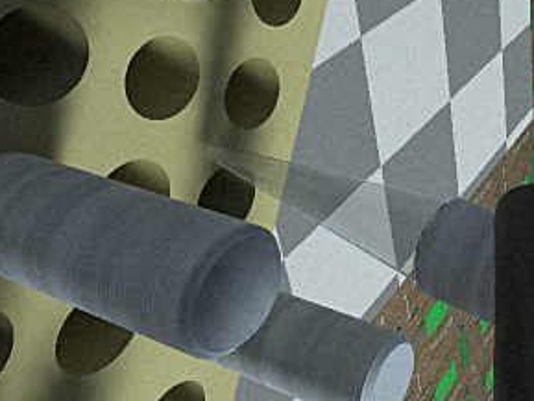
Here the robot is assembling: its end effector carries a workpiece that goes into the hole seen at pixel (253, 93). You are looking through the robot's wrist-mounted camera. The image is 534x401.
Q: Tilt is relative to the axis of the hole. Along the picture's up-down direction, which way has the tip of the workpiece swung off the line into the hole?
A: Upward
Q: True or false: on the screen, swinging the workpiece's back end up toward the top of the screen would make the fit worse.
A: False
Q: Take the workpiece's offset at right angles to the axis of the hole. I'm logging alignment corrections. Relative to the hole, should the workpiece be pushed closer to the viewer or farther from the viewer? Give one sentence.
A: It should be pushed farther from the viewer.
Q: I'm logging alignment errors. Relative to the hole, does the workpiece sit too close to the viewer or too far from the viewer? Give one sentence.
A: It sits too close to the viewer.
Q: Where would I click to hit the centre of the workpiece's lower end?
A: (210, 150)
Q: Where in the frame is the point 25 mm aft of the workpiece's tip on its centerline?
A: (334, 200)
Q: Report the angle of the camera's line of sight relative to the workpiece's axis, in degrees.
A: 47.2
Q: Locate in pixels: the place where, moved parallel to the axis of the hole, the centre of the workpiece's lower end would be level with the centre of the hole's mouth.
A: (202, 147)
